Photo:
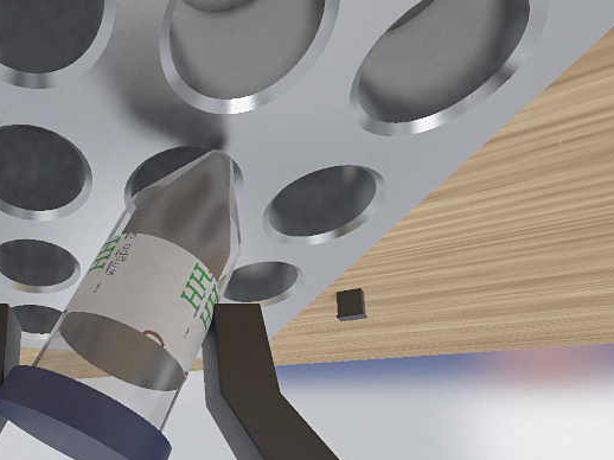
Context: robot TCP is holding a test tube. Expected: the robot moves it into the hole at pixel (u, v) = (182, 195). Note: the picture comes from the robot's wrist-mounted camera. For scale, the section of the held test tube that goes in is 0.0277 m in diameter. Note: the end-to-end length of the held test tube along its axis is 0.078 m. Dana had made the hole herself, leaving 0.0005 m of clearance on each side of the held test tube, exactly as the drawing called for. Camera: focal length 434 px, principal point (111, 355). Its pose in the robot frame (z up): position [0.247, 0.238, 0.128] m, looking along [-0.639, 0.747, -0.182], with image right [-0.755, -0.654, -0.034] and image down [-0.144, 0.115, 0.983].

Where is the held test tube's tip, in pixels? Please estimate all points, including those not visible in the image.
(218, 162)

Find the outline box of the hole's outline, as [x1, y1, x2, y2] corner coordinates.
[131, 152, 235, 229]

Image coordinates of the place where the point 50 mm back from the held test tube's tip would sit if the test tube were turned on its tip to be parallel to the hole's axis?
(243, 345)

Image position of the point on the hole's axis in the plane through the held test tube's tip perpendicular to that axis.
(183, 202)

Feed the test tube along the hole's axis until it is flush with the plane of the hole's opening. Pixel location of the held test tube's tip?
(217, 154)

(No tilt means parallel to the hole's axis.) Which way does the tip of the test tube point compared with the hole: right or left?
Right

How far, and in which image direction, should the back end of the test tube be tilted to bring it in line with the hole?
25° to the right

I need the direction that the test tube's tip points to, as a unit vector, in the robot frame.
[-0.44, -0.11, -0.89]

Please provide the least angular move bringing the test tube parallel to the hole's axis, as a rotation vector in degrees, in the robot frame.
[17, -19, -6]

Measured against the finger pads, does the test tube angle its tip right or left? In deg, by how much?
Right, 26°

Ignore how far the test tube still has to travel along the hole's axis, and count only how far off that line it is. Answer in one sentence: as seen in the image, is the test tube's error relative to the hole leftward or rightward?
Its error is rightward.

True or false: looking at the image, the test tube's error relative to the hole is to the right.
True

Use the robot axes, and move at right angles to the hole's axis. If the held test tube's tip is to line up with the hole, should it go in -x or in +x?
-x

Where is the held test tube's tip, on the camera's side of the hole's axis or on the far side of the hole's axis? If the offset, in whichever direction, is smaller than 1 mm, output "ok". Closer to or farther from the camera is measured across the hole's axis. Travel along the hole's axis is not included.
Camera's side
